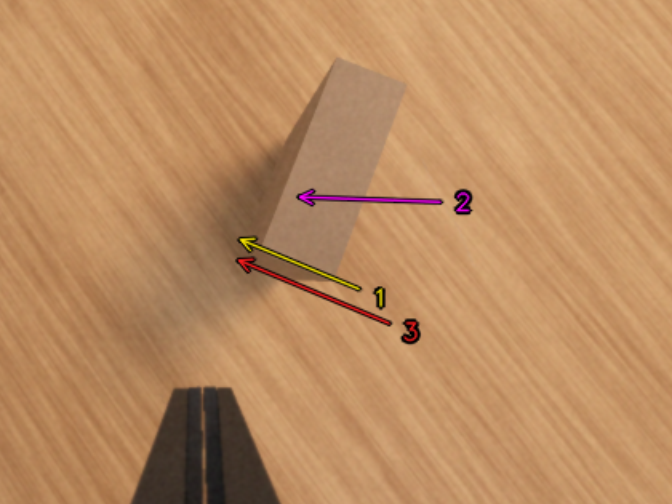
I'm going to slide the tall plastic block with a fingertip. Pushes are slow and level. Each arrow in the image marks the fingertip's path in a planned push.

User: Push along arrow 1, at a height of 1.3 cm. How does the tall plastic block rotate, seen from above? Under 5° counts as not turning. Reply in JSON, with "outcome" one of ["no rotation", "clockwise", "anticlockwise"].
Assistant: {"outcome": "clockwise"}
